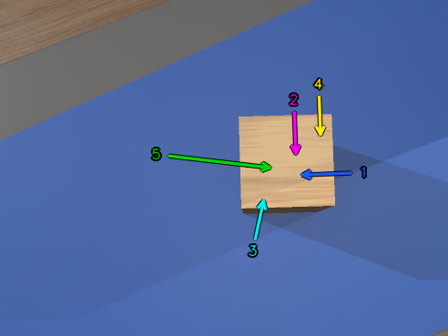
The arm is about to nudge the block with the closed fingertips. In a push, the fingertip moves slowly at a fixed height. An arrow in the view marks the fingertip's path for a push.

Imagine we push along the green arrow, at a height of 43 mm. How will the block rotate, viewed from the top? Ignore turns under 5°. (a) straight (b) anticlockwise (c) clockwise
a
